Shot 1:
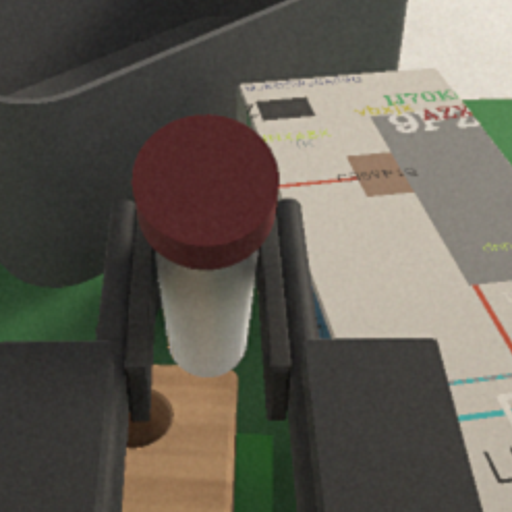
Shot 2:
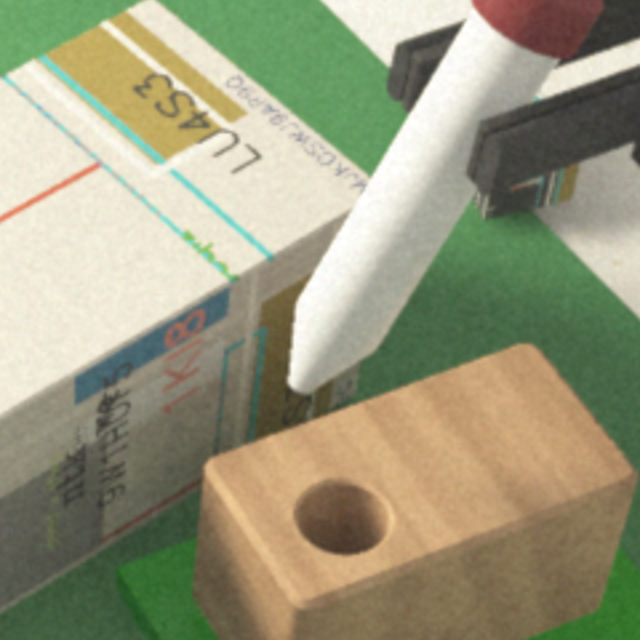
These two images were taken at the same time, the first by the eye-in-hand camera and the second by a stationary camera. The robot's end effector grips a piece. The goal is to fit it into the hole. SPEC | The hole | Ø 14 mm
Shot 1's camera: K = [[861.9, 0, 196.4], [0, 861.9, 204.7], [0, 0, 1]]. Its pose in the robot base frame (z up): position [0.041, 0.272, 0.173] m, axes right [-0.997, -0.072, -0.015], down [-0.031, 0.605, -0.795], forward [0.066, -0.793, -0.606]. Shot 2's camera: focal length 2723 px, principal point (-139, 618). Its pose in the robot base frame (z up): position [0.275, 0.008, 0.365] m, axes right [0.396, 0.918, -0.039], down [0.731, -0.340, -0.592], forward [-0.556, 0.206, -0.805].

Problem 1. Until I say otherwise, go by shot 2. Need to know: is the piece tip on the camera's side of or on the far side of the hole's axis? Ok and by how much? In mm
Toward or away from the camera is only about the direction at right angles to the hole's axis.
far side, 10.7 mm
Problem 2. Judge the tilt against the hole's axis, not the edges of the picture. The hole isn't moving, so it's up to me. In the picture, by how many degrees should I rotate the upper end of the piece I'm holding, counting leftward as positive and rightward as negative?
21°
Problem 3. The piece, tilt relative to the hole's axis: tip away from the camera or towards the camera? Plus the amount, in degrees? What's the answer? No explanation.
towards, 18°
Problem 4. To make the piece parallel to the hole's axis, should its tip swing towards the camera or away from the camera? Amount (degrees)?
away, 18°
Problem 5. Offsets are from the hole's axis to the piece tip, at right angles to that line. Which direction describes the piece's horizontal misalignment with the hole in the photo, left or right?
Left
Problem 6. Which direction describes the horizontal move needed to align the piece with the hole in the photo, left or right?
Right
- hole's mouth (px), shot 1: (134, 416)
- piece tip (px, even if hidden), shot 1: (207, 358)
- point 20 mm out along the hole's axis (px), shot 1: (128, 344)
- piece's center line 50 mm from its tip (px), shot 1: (206, 254)
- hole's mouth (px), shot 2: (343, 516)
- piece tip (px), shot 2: (299, 386)
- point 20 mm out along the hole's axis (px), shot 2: (358, 431)
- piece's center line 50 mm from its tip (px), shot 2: (468, 113)
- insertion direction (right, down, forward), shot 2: [0.04, 0.59, 0.80]
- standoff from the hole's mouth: 15.9 mm
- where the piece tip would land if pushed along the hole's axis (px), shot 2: (290, 454)
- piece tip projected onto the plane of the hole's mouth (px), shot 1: (208, 414)
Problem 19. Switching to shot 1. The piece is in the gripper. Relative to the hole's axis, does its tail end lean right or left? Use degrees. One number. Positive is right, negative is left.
-2
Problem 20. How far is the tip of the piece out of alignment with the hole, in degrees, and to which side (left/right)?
2 degrees, right
